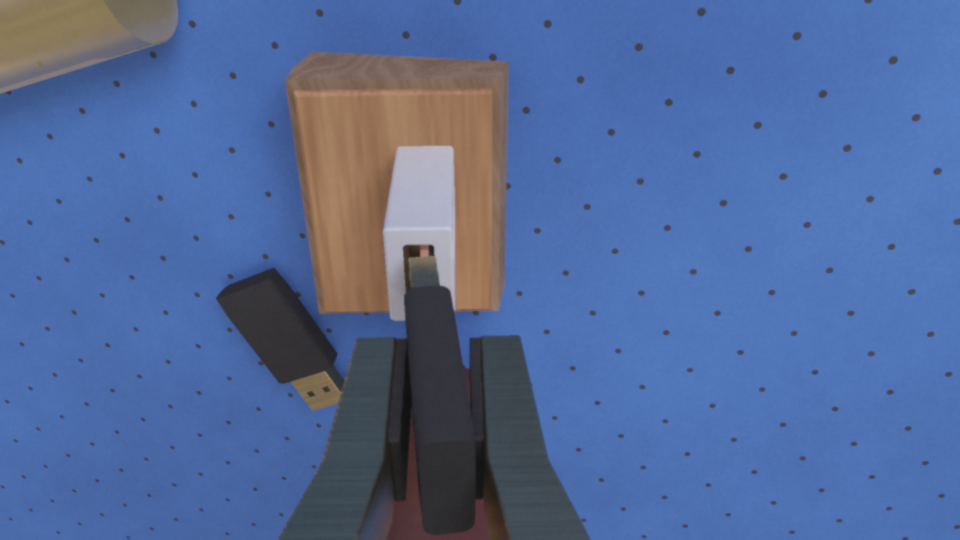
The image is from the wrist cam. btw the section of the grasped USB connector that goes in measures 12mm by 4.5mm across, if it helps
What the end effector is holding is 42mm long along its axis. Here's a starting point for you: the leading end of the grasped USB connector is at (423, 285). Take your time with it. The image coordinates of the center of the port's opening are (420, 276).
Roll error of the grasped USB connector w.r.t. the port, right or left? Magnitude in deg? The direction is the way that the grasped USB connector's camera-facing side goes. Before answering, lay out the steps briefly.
Across its tip, its midline runs from (410, 286) to (436, 284)
Matched to the port, that would run from (410, 286) to (436, 284)
So it's rolled about 0°
So: 0°
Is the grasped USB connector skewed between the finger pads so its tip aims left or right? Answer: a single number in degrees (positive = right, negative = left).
-6
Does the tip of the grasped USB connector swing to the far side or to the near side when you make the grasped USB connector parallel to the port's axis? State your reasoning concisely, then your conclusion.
If it were straight, the grasped USB connector would be seen about 34° from end-on
It's seen about 37° from end-on
Its tail end leans 37 - 34 = 3° to the far side, so its tip points to the near side
So: far side
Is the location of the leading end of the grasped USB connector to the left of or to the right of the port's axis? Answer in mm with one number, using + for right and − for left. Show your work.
Tip at (423, 285), port at (420, 276)
Gap along the axis ≈ 2.2 mm
Pushed straight in, it lands at (424, 277)
Its miss has a component of 4.0 px right
Scale that way ≈ 5.9 px/mm
Offset = 4.0 / 5.9 = 0.7 mm
So: 0.7
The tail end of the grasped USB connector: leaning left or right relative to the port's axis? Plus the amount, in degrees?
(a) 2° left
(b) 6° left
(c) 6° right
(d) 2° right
c
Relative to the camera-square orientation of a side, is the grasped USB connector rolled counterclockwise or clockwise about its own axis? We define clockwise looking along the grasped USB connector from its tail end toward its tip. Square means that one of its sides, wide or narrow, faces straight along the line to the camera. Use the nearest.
clockwise
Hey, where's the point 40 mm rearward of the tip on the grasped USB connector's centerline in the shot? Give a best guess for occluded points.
(446, 476)
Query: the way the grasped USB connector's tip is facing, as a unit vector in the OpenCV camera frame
[-0.13, -0.58, 0.80]
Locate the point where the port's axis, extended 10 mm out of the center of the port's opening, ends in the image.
(417, 311)
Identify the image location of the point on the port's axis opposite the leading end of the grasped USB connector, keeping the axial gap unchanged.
(419, 284)
